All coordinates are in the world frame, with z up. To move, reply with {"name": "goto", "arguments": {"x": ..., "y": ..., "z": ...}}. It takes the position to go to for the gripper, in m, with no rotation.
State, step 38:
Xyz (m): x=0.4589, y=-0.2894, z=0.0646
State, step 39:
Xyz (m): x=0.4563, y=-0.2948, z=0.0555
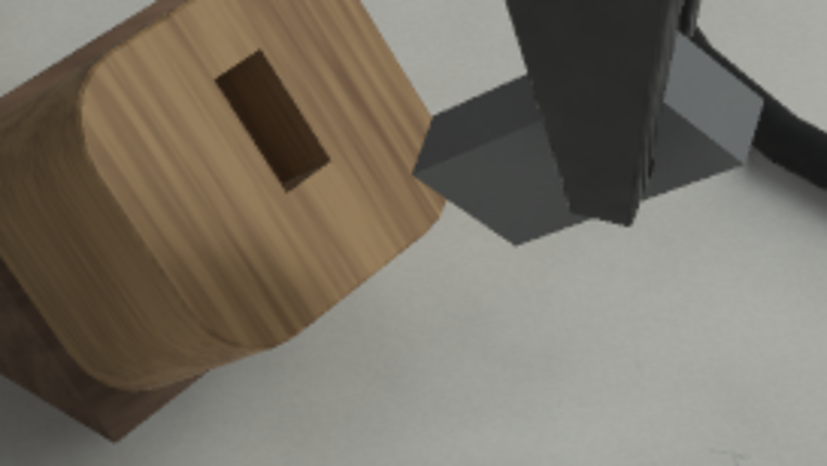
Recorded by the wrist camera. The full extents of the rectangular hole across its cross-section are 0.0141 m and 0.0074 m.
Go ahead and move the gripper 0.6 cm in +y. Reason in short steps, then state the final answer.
Now at x=0.4563, y=-0.2948, z=0.0555
Move by x=0.0000, y=0.0060, z=0.0000
x: 0.4563 + 0.0000 = 0.4563
y: -0.2948 + 0.0060 = -0.2888
z: 0.0555 + 0.0000 = 0.0555
Answer: {"name": "goto", "arguments": {"x": 0.4563, "y": -0.2888, "z": 0.0555}}

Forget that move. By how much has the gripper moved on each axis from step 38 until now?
x=-0.0026, y=-0.0054, z=-0.0091
